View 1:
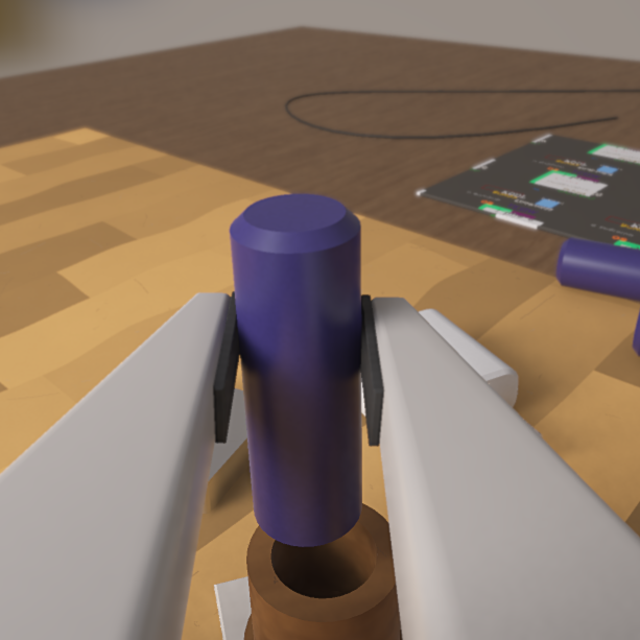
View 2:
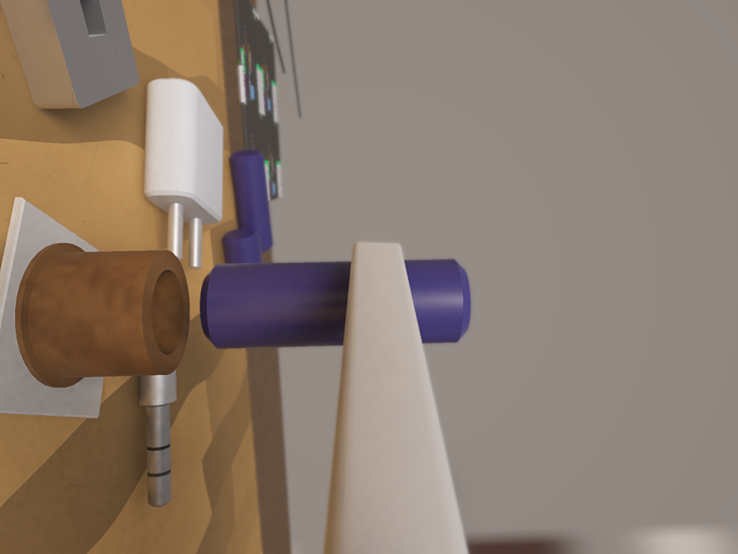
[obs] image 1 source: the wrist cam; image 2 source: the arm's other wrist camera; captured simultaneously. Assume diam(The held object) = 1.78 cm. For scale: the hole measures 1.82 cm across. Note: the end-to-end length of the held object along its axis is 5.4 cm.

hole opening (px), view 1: [324, 552]
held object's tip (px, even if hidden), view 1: [308, 512]
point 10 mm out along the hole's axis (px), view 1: [322, 508]
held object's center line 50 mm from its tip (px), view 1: [295, 235]
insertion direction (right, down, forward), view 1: [0.03, 0.91, 0.41]
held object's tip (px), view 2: [210, 306]
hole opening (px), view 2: [168, 312]
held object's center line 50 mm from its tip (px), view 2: [446, 300]
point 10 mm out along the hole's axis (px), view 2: [215, 310]
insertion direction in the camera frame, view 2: [-1.00, 0.02, -0.02]
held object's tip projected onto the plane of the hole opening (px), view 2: [165, 307]
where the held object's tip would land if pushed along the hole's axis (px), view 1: [310, 554]
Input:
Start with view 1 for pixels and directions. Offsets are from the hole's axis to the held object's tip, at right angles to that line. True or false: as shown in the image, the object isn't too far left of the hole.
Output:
False
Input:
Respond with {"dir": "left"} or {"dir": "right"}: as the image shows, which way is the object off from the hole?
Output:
{"dir": "left"}
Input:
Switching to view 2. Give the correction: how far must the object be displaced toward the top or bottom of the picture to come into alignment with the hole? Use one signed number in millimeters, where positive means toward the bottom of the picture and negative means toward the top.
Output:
+0.9 mm
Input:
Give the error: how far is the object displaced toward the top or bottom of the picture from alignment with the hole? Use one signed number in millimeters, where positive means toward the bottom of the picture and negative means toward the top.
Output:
-0.9 mm
